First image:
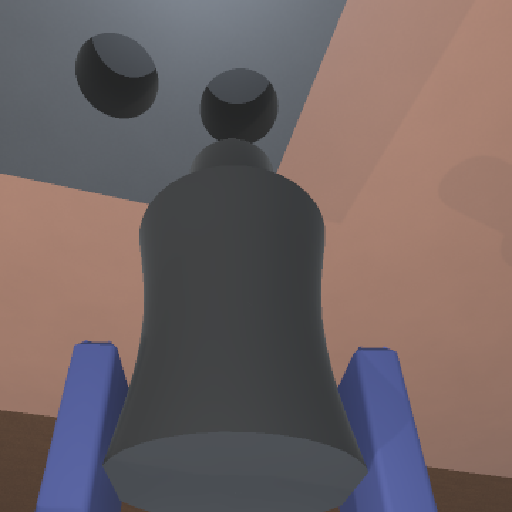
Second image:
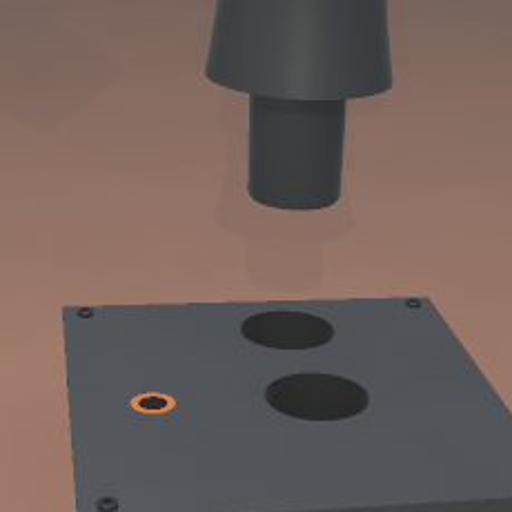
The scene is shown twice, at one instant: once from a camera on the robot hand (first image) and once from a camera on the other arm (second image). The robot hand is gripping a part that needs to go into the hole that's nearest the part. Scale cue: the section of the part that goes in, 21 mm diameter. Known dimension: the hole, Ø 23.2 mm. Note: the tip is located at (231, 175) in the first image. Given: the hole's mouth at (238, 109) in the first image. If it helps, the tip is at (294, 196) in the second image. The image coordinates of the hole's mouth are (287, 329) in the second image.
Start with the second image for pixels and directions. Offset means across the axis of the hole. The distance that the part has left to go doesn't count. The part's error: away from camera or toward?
Toward the camera.

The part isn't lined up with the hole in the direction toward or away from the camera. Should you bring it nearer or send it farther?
Farther
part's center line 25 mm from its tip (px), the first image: (231, 244)
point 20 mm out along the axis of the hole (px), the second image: (290, 250)
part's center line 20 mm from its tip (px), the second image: (297, 104)
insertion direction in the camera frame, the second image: [-0.06, 0.83, 0.55]
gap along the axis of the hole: 34 mm
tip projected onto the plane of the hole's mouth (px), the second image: (288, 334)
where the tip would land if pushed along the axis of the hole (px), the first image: (231, 106)

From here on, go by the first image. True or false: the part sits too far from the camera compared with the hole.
False

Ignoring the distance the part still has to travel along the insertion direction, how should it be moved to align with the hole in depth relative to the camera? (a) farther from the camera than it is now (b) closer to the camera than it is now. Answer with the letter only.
a

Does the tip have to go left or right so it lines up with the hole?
right

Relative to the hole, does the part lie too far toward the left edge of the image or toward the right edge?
It lies too far toward the left edge.
